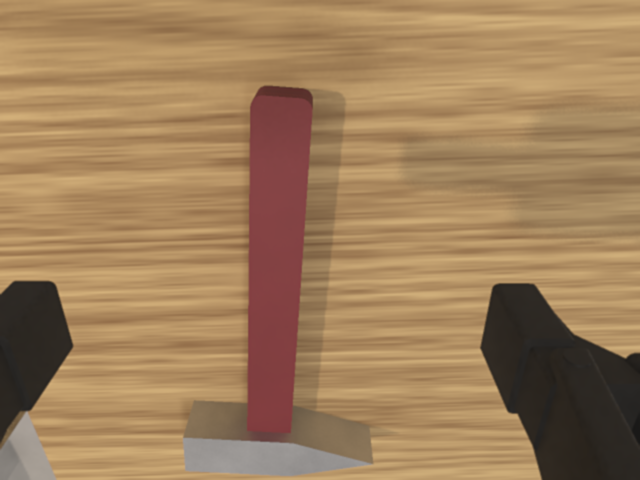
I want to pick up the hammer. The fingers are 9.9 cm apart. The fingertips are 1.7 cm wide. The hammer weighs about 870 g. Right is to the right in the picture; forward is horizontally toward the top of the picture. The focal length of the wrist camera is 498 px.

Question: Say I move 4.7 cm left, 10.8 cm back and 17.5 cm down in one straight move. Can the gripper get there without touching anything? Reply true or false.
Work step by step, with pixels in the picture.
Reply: Path of the gripper's tip: (275, 316) to (231, 288)
Height above the table: 15.9 cm to -1.6 cm
After 19.1 cm, a finger hits the table at (133, 276).
Answer: false

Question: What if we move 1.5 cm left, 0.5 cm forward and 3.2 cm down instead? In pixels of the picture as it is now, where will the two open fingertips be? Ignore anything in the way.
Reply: (58, 232) and (401, 234)

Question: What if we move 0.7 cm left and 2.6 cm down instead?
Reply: (81, 260) and (433, 262)

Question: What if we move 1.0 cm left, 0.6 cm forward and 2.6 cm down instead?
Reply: (67, 240) and (425, 242)

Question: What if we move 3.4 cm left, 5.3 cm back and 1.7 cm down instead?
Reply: (24, 418) and (336, 420)

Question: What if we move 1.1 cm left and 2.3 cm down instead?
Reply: (64, 266) and (423, 268)
